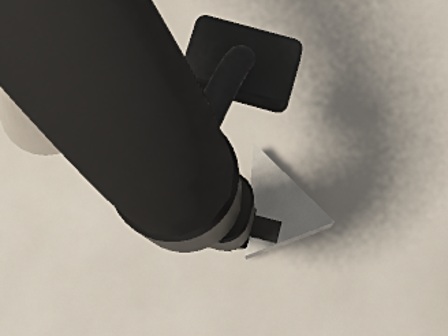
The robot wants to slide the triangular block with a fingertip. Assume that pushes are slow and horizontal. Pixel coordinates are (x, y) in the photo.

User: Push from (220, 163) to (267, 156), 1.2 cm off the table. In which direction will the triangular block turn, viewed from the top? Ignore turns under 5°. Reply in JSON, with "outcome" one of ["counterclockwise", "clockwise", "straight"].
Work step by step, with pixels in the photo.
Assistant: In the photo, it goes mostly right.
The center of mass is at (277, 209).
The push's line passes above the center of mass.
Pushing right, above the center of mass, turns it clockwise.
Answer: {"outcome": "clockwise"}
